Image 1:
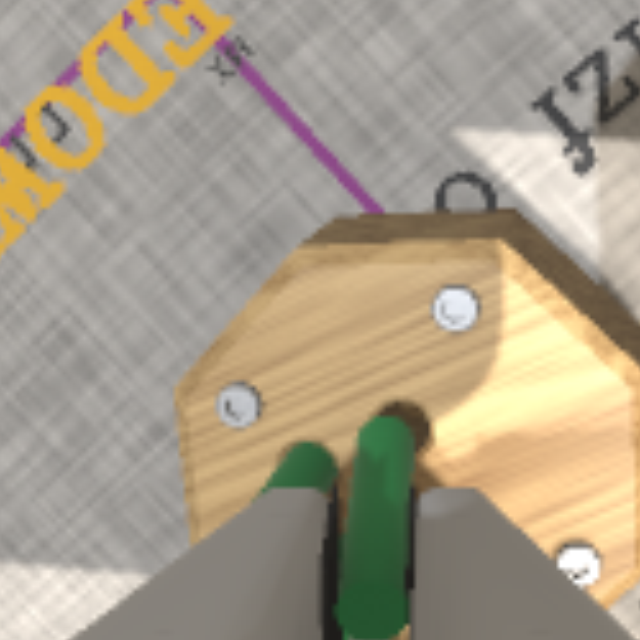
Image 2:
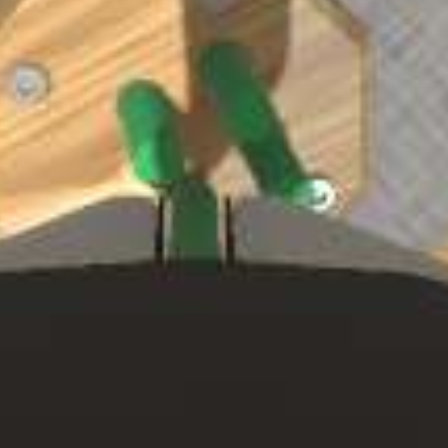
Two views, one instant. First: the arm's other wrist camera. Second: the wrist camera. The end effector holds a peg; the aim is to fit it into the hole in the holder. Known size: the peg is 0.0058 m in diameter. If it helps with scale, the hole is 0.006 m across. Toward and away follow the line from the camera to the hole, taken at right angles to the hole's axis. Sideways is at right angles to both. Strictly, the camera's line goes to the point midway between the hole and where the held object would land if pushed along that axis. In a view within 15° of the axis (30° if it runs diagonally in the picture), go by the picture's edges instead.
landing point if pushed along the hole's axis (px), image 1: (394,425)
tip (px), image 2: (194,203)
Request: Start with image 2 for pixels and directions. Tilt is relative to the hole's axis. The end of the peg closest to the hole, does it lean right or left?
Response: It leans right.
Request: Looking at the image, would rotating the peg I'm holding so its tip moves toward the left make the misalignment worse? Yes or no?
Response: No
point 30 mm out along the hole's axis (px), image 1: (349,530)
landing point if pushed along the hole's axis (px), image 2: (188,184)
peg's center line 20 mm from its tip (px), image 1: (378,532)
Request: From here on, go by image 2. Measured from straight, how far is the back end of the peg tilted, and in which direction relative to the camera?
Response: 8.1°, toward the camera
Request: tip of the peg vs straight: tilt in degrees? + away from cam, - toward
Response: +8.1°
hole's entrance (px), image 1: (401,431)
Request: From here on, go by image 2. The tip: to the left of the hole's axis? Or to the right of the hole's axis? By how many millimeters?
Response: 0 mm
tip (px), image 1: (385,442)
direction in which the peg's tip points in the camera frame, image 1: [-0.01, -0.43, 0.90]
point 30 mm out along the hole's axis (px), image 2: (216,291)
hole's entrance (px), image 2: (183,180)
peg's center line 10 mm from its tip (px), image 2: (194,230)
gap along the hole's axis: 6 mm
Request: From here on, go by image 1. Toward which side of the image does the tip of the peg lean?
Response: Left
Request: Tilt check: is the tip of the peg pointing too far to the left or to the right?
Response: left
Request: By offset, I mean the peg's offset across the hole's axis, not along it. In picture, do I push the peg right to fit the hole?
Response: Yes
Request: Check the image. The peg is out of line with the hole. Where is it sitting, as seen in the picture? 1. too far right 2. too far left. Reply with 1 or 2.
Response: 2
